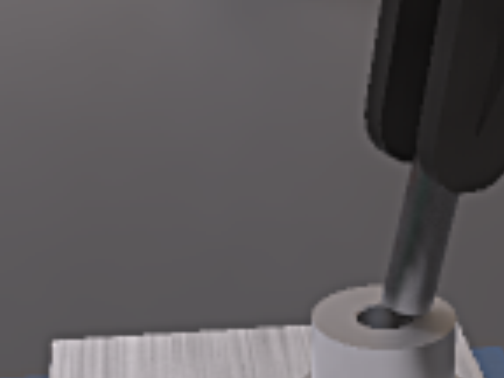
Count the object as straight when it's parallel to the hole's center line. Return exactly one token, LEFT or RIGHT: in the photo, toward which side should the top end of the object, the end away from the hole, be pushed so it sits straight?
LEFT
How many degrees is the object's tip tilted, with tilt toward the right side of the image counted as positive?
-11.0°
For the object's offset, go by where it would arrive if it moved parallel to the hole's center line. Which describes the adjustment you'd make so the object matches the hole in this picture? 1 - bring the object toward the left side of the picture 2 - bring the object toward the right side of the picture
1
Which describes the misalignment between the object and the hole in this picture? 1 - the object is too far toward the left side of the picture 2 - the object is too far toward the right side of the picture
2
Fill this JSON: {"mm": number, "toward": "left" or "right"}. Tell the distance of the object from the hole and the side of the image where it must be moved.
{"mm": 2.8, "toward": "left"}
